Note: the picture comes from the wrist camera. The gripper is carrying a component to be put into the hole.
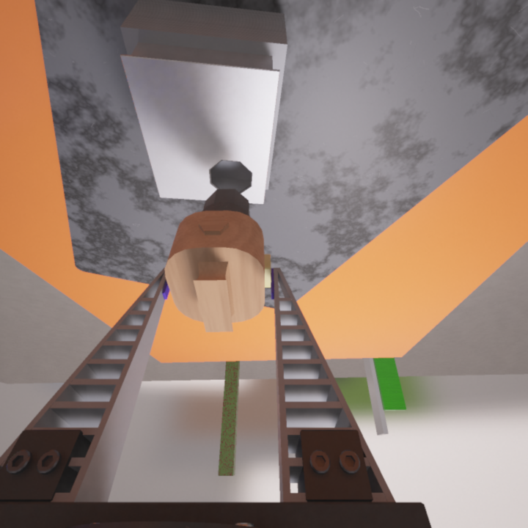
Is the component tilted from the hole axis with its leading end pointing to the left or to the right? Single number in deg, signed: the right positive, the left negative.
1
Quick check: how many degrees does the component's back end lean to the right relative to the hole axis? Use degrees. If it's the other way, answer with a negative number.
-1
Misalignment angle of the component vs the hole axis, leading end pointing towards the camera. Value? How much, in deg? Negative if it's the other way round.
-13
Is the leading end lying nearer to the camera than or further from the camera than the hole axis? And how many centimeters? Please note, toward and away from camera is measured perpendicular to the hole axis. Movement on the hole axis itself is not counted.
Nearer, 0.21 cm
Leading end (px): [228, 207]
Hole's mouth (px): [230, 178]
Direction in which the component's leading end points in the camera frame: [-0.02, -0.69, 0.72]
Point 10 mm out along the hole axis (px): [230, 187]
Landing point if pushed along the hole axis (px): [230, 176]
